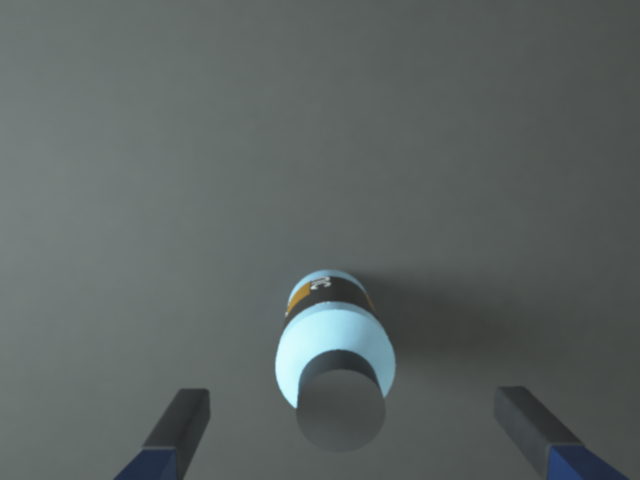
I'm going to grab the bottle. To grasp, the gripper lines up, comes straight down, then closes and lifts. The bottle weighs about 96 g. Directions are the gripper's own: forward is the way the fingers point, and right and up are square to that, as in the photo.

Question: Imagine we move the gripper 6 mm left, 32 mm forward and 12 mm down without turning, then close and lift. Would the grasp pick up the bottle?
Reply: Yes.

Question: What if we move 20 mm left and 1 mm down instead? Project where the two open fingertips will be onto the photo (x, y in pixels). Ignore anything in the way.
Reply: [139, 406] and [423, 404]

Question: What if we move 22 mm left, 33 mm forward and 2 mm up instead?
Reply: [174, 347] and [392, 346]

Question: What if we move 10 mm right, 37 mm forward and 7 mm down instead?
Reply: [262, 365] and [472, 363]
